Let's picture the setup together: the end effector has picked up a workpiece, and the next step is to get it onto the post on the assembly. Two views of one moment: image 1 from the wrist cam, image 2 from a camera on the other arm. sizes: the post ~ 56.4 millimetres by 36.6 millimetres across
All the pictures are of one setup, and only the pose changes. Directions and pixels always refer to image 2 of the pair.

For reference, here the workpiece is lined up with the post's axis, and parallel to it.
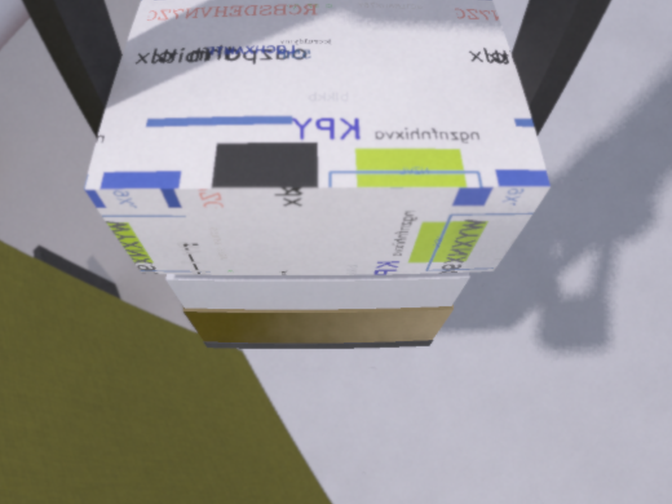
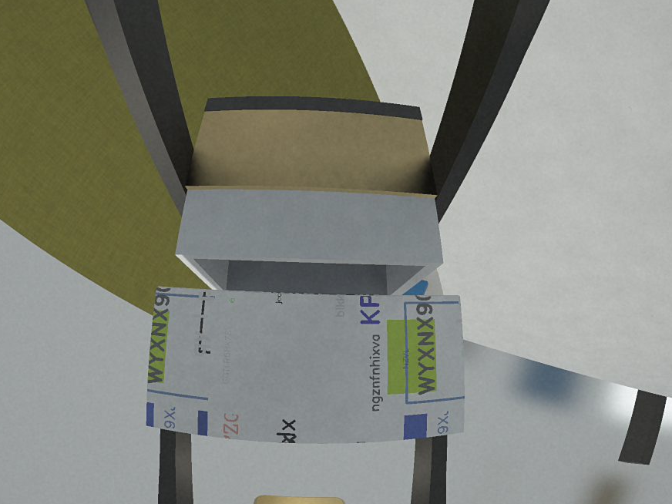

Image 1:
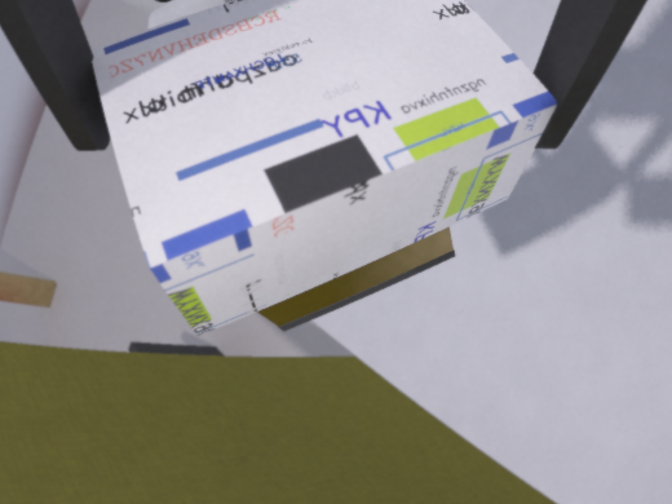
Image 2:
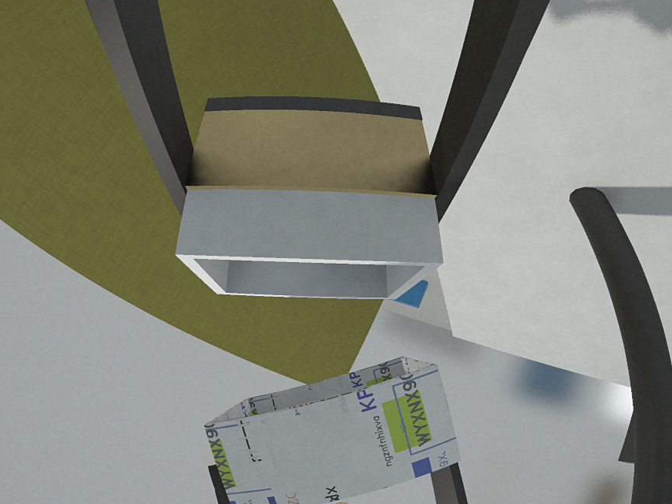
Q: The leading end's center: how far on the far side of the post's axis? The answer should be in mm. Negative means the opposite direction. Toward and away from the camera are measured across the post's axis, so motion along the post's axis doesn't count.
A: 20.5
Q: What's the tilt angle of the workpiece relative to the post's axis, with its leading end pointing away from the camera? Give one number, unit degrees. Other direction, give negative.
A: -3.8
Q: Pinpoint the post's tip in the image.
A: (308, 282)
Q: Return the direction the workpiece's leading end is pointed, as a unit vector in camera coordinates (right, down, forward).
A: [-0.27, -0.93, 0.26]

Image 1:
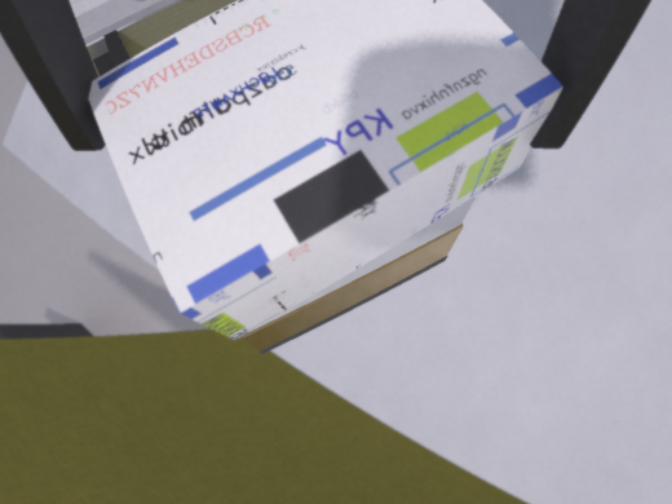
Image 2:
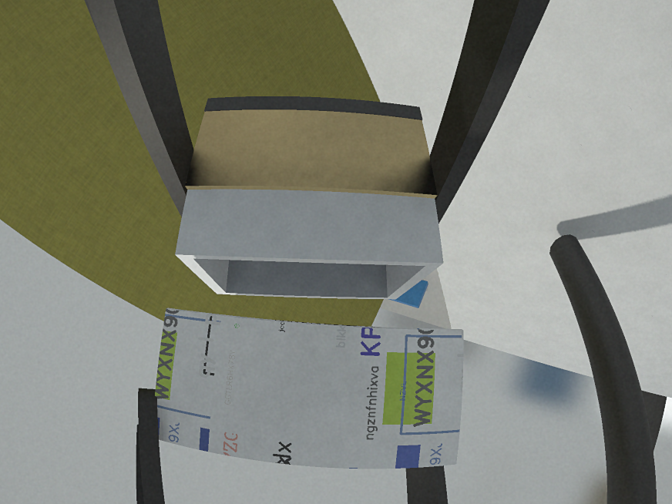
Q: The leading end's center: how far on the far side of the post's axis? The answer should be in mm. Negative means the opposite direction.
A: 2.5
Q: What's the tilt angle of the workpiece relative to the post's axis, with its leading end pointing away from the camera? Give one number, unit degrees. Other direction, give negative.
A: 0.1
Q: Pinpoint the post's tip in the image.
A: (308, 282)
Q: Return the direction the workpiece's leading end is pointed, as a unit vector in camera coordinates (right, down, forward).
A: [0.08, -0.94, 0.33]

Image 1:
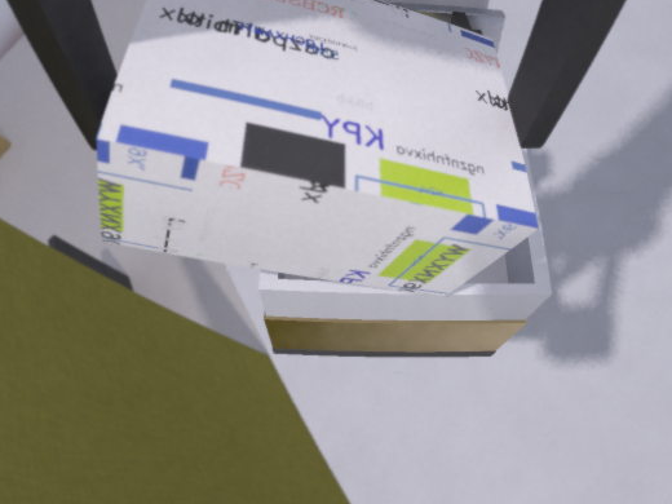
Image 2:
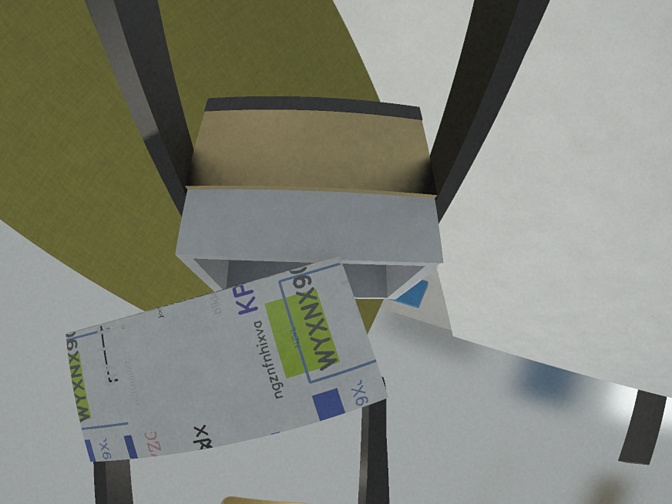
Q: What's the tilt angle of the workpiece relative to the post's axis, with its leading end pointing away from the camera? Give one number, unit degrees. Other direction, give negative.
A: 3.7
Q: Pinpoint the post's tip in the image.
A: (308, 282)
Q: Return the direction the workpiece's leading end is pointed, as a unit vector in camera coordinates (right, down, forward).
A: [-0.30, -0.90, 0.33]

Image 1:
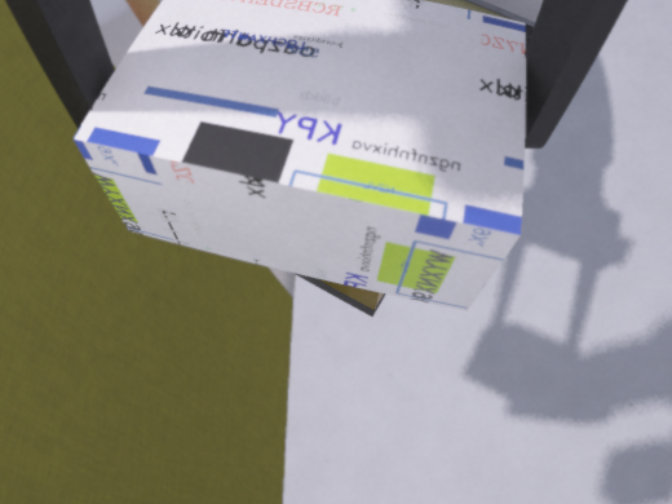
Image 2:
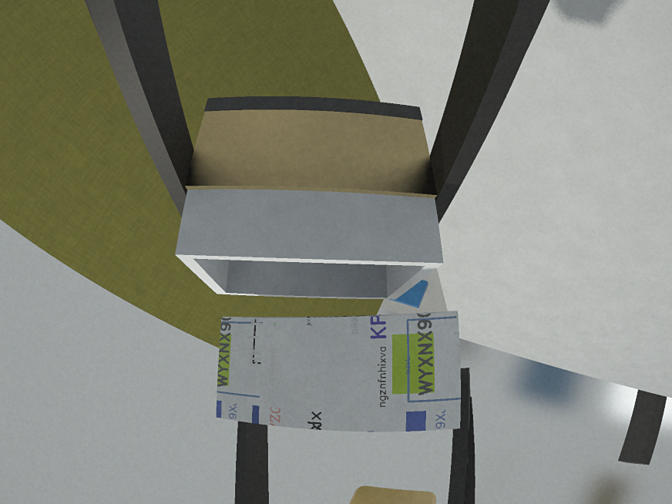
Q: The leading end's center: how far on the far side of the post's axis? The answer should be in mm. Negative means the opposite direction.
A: 18.7
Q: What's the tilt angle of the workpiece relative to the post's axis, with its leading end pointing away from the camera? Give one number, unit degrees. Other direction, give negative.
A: 0.0
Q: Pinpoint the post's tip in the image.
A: (308, 282)
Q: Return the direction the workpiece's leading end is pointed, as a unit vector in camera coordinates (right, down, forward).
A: [0.03, -0.94, 0.33]
